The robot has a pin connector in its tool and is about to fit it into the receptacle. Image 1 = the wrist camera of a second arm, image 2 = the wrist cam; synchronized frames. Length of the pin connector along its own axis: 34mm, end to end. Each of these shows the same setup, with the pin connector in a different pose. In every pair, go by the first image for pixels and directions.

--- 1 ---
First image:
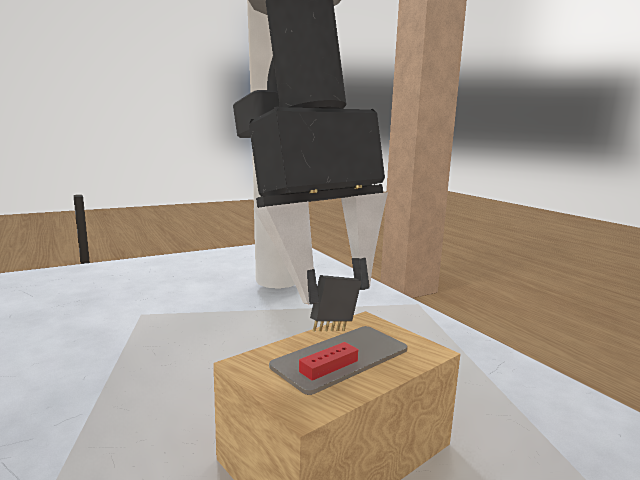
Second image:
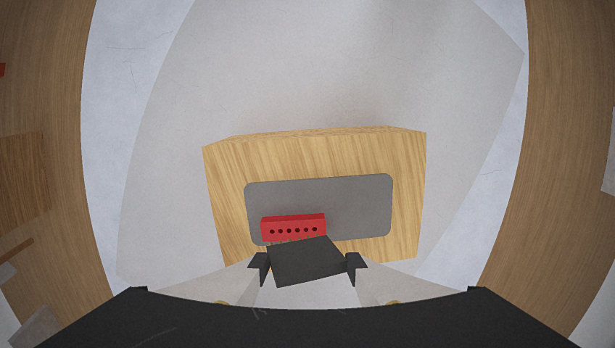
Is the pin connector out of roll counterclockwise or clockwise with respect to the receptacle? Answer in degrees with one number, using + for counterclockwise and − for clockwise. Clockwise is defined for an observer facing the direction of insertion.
0

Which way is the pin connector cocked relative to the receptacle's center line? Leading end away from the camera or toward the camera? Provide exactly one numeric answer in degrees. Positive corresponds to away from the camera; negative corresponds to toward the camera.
-11

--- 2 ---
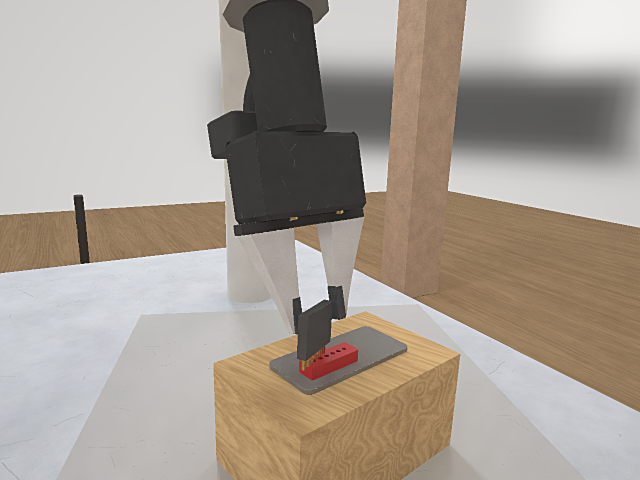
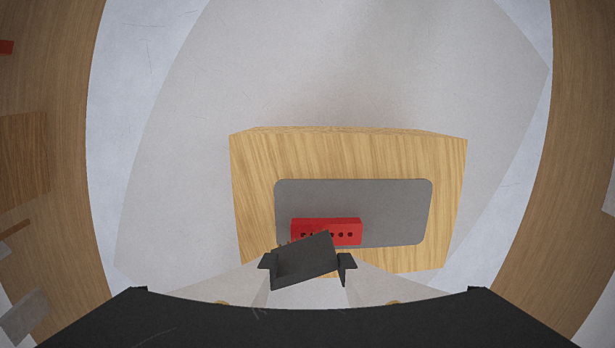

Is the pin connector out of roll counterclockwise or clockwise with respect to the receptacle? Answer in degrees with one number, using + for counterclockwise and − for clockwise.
22

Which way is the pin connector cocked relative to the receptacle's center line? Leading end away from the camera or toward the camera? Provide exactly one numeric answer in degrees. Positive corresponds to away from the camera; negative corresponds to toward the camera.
-2

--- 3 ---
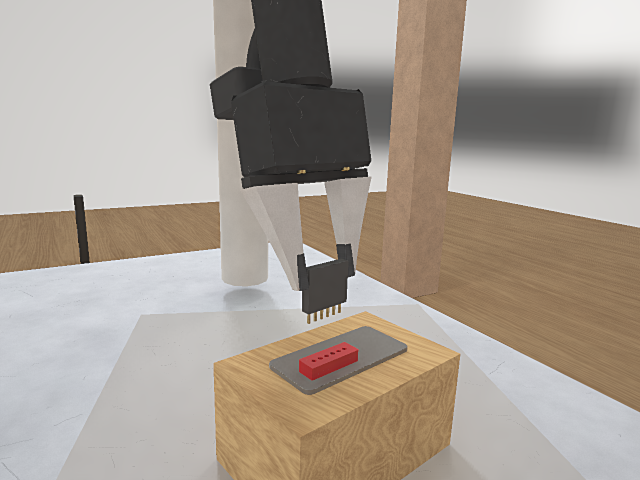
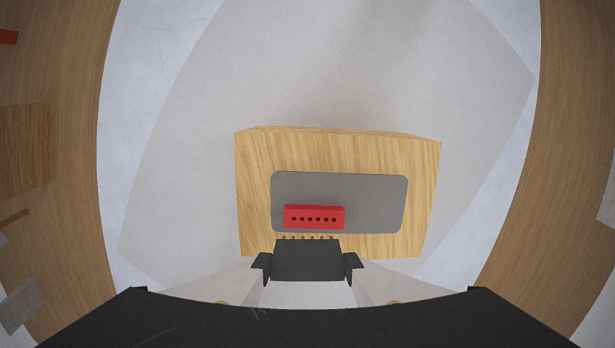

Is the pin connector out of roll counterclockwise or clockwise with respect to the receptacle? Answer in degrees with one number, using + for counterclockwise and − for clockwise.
2

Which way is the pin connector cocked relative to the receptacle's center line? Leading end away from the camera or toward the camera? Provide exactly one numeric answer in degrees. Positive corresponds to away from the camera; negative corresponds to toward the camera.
0

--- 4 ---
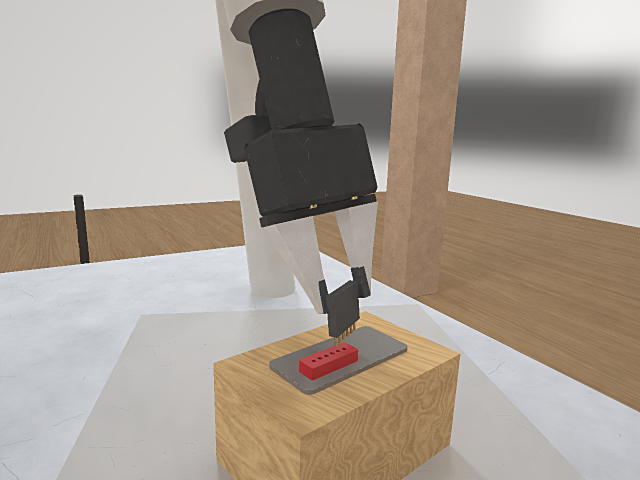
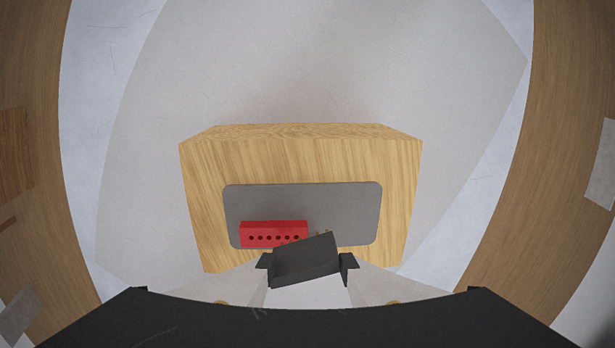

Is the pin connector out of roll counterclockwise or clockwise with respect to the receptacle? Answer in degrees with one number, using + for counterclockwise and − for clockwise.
19

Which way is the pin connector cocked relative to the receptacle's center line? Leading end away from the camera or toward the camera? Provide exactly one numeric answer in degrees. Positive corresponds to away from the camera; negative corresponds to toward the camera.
-1
